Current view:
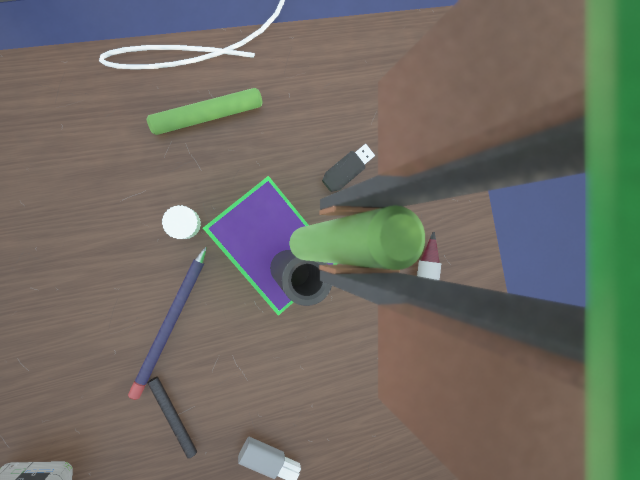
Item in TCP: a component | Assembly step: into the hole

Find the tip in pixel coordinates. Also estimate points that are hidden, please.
[304, 243]

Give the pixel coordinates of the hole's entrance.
[307, 280]

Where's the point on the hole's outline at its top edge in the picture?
[307, 263]

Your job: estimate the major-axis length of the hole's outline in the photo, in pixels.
33 px

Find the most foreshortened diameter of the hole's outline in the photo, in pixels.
32 px

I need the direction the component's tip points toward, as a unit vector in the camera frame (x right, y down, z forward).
[-0.29, 0.02, 0.96]

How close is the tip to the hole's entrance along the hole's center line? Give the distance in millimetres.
Can't tell exactly from nearly end-on: probably 5 to 22 mm. A side view would settle it.

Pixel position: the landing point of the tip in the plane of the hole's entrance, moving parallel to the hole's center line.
[301, 243]

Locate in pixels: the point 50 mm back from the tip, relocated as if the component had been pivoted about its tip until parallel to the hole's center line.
[332, 245]

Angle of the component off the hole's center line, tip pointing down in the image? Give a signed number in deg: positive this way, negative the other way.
1

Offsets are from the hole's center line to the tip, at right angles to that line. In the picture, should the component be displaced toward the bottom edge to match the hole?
Yes

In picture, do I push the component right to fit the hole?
Yes

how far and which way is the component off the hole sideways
2.7 mm left

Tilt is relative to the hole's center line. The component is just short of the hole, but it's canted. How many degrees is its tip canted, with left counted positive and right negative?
+5°

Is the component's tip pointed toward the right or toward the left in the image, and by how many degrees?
Toward the left, 5°
